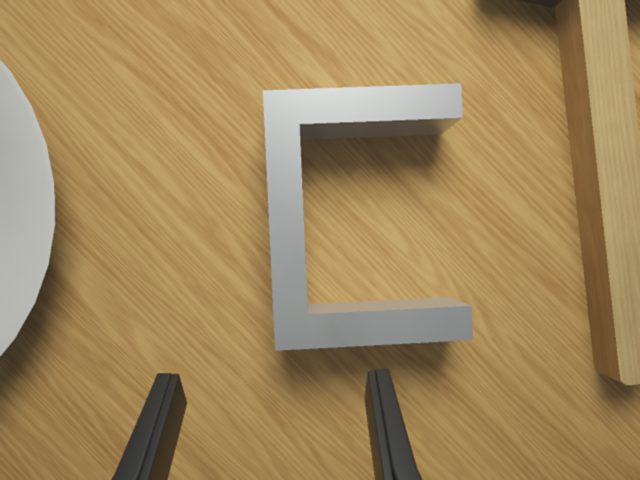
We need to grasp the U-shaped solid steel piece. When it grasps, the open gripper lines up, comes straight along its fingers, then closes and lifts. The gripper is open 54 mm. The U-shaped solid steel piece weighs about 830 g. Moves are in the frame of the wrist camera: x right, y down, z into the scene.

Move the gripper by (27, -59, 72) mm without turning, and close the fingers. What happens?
A finger hits the U-shaped solid steel piece on the way in.
